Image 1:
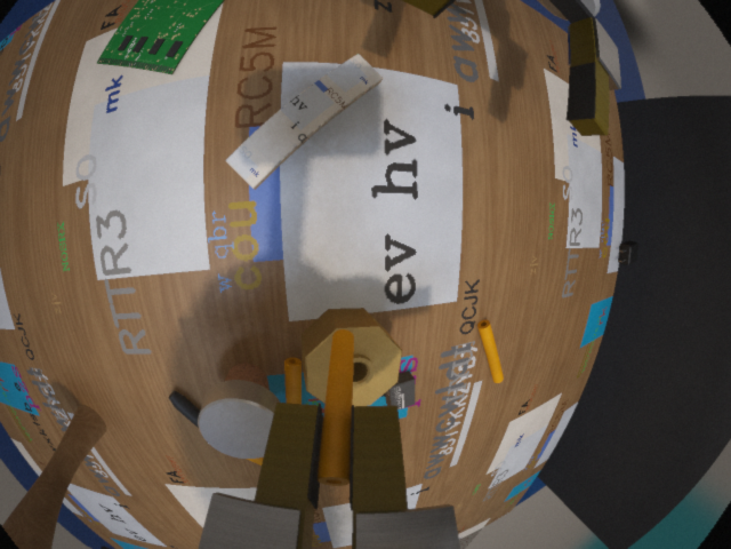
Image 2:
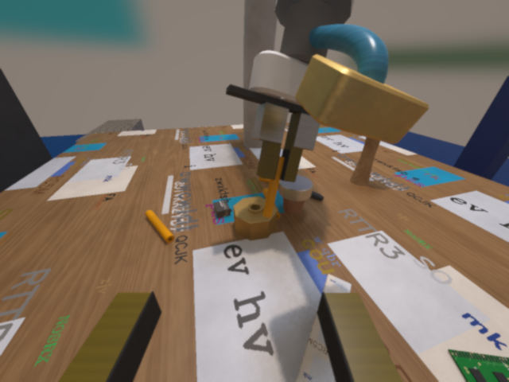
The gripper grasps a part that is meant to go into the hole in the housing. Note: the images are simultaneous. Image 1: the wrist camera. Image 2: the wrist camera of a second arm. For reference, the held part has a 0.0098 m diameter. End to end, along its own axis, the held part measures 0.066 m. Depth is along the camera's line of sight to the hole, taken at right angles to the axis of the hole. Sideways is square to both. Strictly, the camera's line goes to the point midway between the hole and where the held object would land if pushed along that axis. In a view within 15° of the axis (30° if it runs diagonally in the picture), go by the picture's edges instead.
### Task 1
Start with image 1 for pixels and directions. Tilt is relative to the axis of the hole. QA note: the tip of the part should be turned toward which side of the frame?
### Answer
Left
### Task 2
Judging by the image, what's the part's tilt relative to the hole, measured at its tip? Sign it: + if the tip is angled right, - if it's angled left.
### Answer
19°
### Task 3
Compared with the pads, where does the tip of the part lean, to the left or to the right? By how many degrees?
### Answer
0 degrees
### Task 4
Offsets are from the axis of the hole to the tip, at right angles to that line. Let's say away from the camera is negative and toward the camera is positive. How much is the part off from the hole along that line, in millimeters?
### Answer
+23 mm
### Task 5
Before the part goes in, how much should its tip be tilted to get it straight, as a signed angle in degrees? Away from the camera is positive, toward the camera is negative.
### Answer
+9°
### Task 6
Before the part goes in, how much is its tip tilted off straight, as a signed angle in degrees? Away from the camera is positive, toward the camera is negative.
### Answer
-9°
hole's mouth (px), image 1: [356, 373]
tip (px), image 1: [343, 337]
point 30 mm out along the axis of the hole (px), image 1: [375, 412]
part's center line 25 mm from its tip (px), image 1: [340, 379]
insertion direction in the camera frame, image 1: [-0.26, -0.23, 0.94]
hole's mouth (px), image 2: [255, 206]
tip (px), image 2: [267, 215]
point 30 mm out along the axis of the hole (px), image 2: [255, 184]
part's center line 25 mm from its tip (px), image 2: [271, 194]
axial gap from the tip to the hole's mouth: 0.2 cm
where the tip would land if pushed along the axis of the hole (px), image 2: [266, 217]
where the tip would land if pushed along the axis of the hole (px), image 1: [342, 335]
